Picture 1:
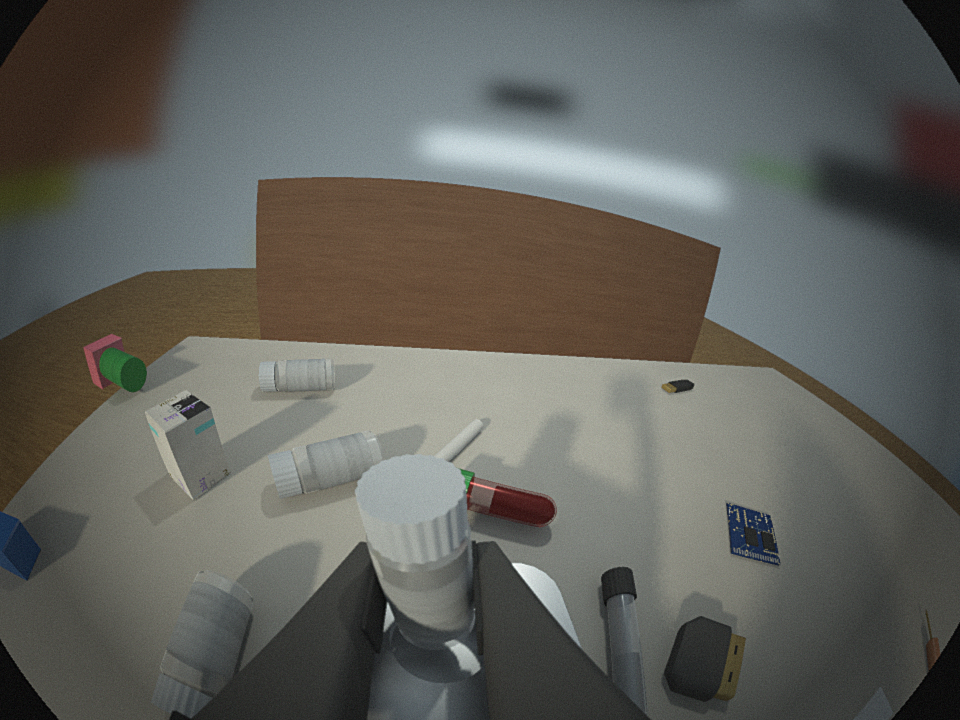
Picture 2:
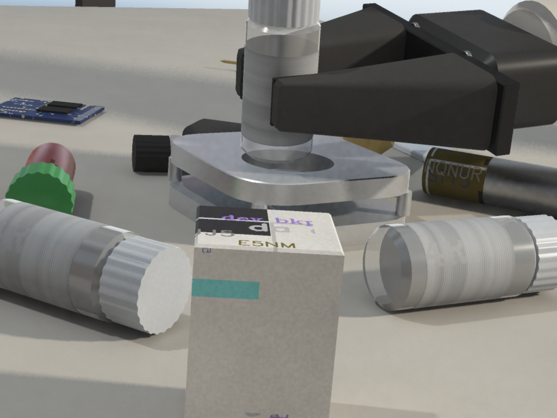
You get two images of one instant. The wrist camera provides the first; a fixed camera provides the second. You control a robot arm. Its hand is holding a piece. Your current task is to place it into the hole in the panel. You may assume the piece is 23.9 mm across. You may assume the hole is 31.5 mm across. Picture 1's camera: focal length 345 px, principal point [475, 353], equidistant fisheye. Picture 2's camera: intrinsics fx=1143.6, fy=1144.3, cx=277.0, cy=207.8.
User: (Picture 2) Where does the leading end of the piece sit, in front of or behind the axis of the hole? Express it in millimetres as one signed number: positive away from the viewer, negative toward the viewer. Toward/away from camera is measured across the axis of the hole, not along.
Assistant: -3.8
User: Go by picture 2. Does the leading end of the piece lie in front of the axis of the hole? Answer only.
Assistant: Yes
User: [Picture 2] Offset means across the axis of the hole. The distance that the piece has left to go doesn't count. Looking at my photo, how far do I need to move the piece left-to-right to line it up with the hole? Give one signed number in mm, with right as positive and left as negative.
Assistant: +4.2 mm
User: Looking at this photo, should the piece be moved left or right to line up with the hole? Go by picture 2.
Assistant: It should be moved right.
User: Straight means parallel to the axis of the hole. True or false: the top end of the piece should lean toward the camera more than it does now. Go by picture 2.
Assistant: False
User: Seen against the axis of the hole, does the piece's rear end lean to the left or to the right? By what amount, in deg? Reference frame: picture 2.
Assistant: Left, 1 degree
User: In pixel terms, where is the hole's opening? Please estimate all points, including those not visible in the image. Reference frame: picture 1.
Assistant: [441, 638]
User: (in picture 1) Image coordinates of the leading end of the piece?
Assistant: [436, 619]
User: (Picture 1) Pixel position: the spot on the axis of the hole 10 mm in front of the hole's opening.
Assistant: [442, 627]
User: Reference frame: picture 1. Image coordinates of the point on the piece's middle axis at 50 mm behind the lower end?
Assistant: [414, 512]
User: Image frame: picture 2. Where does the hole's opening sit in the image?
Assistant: [287, 160]
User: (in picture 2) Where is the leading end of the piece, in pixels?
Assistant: [276, 152]
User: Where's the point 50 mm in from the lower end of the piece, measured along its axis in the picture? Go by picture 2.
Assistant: [284, 5]
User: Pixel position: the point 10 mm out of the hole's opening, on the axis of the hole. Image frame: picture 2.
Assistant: [290, 131]
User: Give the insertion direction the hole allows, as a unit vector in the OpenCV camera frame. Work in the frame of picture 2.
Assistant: [-0.08, 0.96, 0.27]
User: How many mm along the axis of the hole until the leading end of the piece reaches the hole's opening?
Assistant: 3.3 mm
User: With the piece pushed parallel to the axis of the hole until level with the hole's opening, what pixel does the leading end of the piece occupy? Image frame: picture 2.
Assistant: [275, 161]
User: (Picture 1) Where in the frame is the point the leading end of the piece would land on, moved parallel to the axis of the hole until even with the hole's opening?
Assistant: [435, 623]
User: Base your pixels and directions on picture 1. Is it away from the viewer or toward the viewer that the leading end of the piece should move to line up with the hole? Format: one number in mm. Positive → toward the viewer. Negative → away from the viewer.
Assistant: 5.2
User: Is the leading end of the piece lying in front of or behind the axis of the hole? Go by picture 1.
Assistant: Behind
